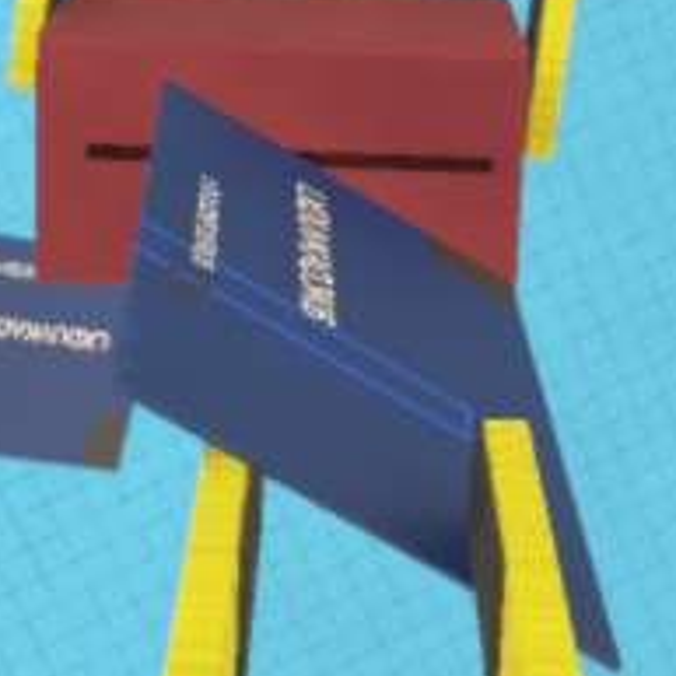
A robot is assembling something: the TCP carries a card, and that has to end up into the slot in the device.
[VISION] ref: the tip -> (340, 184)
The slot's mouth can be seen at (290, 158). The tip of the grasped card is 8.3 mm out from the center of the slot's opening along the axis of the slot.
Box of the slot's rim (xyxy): [87, 143, 494, 174]
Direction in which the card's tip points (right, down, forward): [-0.02, -0.27, 0.96]
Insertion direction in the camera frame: [0.02, -0.20, 0.98]
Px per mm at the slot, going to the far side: 7.1
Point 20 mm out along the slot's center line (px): (285, 202)
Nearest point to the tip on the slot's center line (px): (288, 176)
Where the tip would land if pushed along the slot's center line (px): (340, 166)
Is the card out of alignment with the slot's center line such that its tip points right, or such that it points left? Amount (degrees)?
Left, 3°
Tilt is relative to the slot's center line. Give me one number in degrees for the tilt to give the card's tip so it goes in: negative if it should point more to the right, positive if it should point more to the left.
-3°
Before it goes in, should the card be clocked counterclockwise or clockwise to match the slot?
counterclockwise
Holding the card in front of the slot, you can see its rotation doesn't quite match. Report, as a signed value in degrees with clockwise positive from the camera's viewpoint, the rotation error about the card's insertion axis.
+31 degrees
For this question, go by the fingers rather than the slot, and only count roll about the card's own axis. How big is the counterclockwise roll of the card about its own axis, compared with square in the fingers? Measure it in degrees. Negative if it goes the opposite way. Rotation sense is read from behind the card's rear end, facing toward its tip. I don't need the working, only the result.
-31
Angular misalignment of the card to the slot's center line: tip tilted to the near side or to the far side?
Near side
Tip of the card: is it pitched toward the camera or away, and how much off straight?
Toward, 4°
